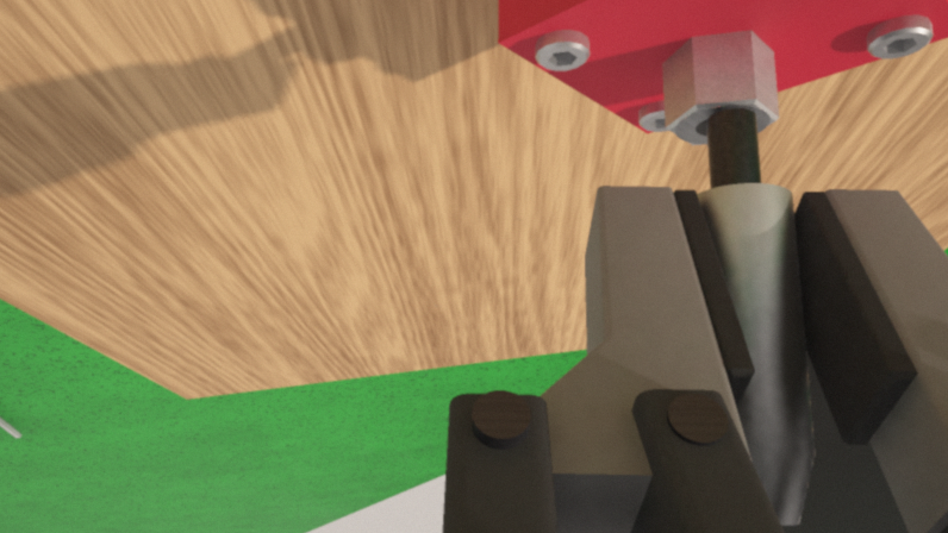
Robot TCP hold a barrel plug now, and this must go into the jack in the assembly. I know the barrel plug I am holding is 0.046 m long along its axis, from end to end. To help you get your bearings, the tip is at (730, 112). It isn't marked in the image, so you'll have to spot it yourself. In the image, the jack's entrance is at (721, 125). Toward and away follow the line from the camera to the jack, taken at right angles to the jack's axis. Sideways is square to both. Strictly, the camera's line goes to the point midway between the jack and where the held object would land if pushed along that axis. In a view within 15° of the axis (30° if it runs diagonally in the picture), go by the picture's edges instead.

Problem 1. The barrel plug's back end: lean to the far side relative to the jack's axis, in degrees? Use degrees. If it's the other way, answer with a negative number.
0.0

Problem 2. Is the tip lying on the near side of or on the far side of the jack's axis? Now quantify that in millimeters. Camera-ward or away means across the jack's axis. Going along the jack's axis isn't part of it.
near side, 3.8 mm
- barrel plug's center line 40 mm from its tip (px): (755, 463)
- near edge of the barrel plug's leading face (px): (730, 105)
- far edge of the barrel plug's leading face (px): (730, 119)
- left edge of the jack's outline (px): (695, 129)
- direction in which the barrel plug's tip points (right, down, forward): [0.02, -0.97, 0.22]

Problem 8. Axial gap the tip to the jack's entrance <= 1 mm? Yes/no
yes
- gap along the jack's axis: 0.1 mm
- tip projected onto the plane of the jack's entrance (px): (730, 111)
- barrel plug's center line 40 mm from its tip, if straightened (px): (755, 463)
